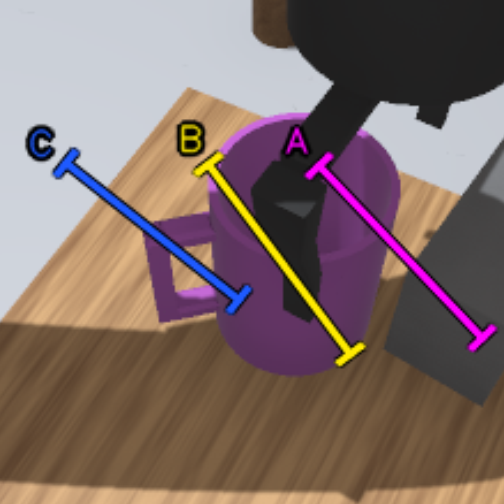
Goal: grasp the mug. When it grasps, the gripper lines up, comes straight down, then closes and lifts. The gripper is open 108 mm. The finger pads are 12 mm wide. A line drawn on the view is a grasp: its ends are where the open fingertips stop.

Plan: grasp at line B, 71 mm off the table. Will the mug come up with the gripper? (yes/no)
yes
